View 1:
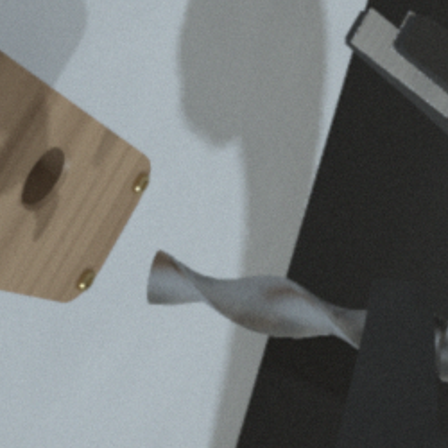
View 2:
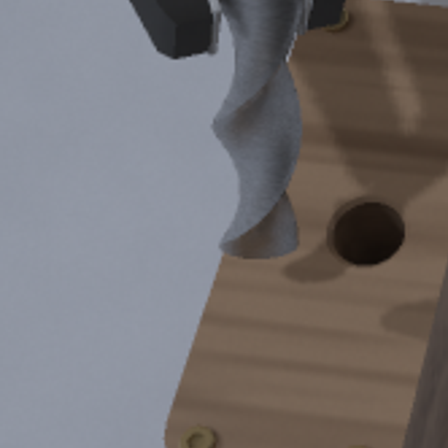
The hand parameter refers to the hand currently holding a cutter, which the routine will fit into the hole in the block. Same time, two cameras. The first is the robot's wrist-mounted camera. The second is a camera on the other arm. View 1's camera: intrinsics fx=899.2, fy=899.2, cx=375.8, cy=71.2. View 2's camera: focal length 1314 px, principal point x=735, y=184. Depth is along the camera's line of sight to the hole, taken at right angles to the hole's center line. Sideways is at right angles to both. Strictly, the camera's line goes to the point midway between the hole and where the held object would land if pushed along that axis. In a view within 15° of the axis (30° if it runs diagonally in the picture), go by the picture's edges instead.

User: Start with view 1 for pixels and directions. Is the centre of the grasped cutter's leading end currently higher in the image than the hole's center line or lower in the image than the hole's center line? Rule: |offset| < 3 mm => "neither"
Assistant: Lower

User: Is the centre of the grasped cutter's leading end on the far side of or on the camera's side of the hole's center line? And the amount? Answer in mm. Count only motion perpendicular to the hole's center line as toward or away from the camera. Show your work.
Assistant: View 1: leading end at x=154, y=276, hole at x=47, y=178
View 2: leading end at x=259, y=244, hole at x=367, y=231
Let g be the gap along the axis, d the offset away from view 1's camera, and s the offset downward in view 1
s ≈ 6.3 mm
In view 1 it looks 24.8 mm out along the axis: 0.88 g + 0.47 d - 0.01 s = 24.8
In view 2 it looks 4.0 mm out along the axis: 0.5 g - 0.7 d + 0.52 s = 4.0
Solving: g = 20.9 mm, d = 13.9 mm
So: 13.9 mm to the far side

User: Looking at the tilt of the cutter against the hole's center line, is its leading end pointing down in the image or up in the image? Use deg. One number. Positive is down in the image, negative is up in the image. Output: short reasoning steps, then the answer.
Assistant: Leading end at x=154, y=276
50 mm back along its center line: x=422, y=341
If it were straight, that would be at x=406, y=409
The difference has a component of 67.1 px up in the image
At about 6.34 px/mm, that's 67.1 / 6.34 = 10.6 mm
Its tail end leans asin(10.6 / 50) = 12° that way, so its leading end points down in the image
So: 12

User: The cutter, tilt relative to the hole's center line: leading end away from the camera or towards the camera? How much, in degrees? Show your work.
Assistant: If it were straight, the cutter would be seen about 71° from end-on
It's seen about 61° from end-on
Its tail end leans 71 - 61 = 10° towards the camera, so its leading end points away from the camera
So: 10 degrees away
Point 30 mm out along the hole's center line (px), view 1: x=195, y=254
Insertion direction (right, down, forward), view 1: [-0.89, -0.39, 0.22]
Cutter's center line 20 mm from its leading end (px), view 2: x=257, y=153
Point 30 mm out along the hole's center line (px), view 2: x=320, y=126
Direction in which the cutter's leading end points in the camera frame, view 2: [-0.27, 0.58, 0.77]
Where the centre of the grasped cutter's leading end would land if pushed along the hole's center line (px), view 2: x=299, y=308
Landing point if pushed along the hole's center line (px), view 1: x=59, y=226
